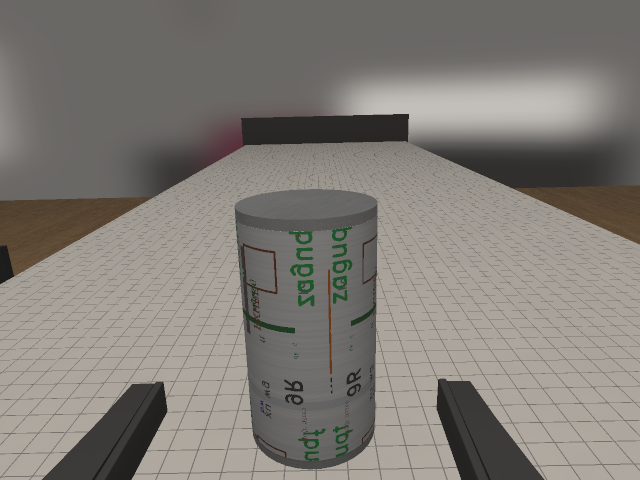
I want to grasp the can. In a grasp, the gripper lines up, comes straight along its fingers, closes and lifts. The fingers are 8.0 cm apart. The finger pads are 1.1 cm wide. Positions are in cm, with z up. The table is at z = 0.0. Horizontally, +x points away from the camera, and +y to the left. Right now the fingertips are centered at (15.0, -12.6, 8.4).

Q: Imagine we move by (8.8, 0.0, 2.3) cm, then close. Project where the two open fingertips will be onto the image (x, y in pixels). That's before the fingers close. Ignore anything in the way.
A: (222, 237) and (393, 234)

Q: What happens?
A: It's held firmly, and lifts cleanly.

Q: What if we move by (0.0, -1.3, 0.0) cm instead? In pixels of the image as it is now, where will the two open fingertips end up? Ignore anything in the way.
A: (208, 395) and (479, 393)

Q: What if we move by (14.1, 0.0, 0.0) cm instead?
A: (243, 249) and (377, 247)

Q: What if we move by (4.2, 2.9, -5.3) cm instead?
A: (144, 443) and (334, 442)

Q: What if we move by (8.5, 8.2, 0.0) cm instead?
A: (53, 289) and (219, 287)

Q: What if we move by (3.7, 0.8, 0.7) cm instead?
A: (174, 319) and (389, 316)

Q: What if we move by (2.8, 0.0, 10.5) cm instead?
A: (153, 26) and (431, 18)

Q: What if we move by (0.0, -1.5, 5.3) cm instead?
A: (200, 223) and (506, 217)

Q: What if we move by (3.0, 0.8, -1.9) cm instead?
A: (177, 391) and (393, 389)
